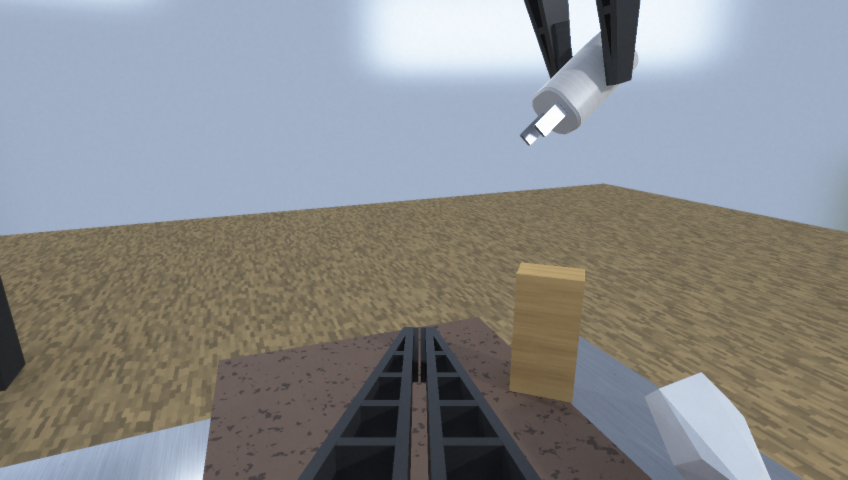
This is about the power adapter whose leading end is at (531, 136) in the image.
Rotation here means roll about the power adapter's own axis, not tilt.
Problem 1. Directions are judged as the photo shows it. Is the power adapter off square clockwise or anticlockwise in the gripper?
anticlockwise

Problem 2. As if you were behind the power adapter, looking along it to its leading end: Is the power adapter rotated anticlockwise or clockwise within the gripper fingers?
clockwise

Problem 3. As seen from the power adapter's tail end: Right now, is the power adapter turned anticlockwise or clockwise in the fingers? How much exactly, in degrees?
clockwise, 19.7 degrees
